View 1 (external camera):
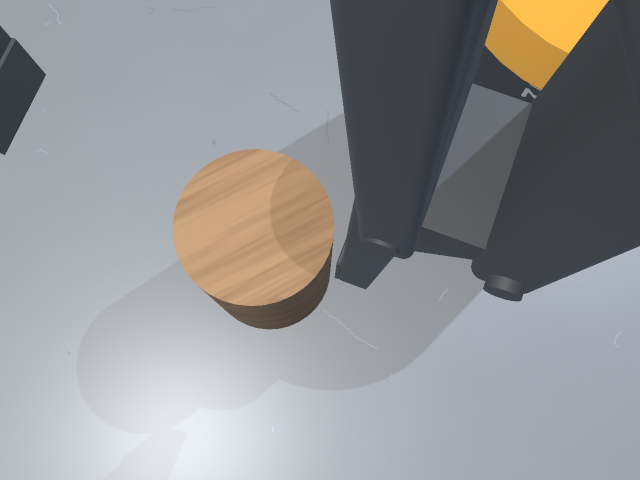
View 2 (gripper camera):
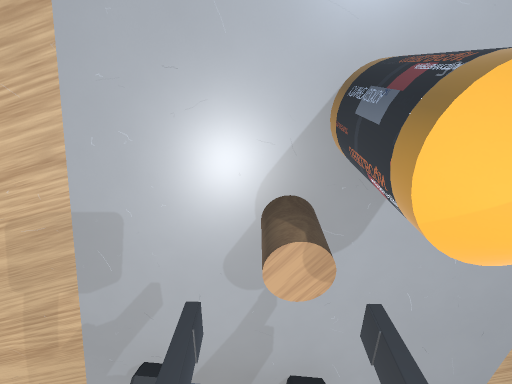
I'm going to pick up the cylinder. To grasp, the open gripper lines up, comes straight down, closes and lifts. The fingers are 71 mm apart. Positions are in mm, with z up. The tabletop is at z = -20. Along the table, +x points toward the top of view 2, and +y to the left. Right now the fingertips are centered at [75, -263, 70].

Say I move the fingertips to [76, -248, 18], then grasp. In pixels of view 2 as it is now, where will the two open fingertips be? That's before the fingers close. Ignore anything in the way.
[192, 250] and [310, 252]

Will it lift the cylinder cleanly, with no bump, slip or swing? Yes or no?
No
